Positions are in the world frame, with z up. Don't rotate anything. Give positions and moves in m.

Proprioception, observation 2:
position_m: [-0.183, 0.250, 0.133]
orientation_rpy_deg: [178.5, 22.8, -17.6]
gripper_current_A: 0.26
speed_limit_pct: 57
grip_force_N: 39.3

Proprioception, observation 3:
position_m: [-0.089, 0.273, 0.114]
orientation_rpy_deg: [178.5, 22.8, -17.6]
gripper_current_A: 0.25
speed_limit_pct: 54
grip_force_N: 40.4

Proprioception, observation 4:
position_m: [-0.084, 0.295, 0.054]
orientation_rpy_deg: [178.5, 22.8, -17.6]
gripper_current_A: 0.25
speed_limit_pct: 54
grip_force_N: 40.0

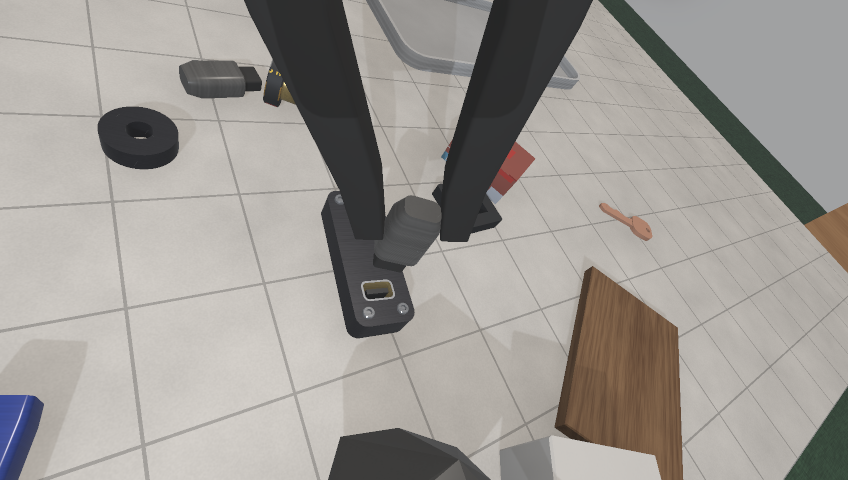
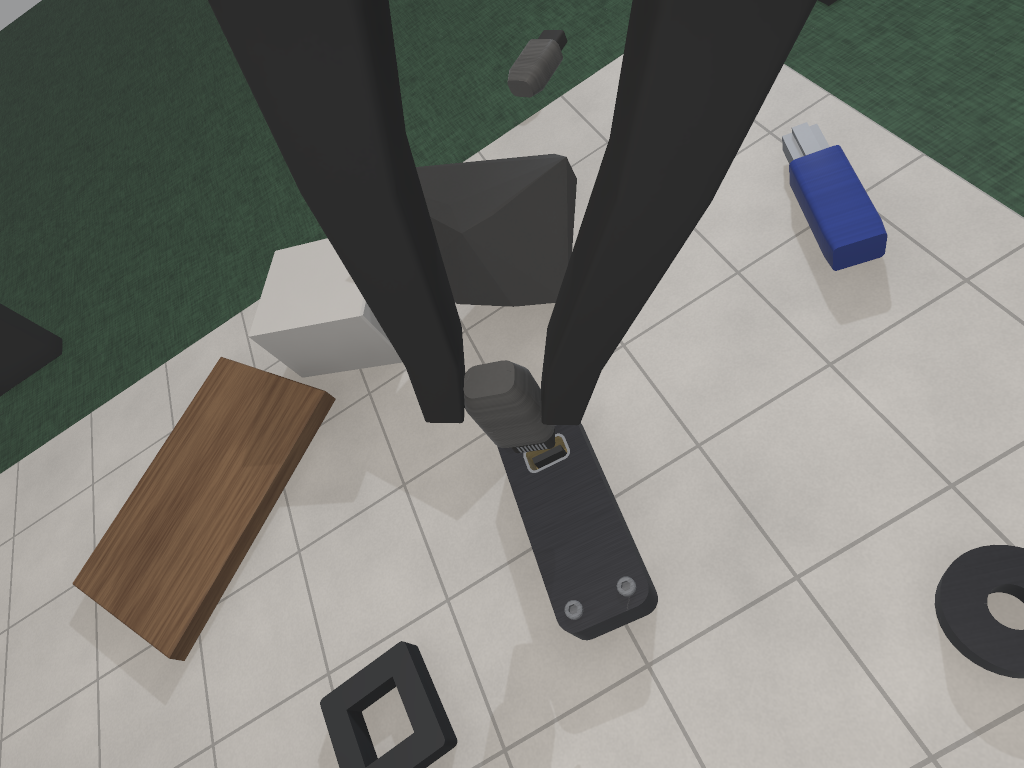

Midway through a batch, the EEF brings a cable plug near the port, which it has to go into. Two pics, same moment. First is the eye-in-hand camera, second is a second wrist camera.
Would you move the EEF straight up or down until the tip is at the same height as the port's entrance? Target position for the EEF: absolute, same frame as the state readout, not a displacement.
[-0.084, 0.295, 0.037]
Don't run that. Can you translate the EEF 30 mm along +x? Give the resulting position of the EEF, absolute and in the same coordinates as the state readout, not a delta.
[-0.054, 0.295, 0.054]
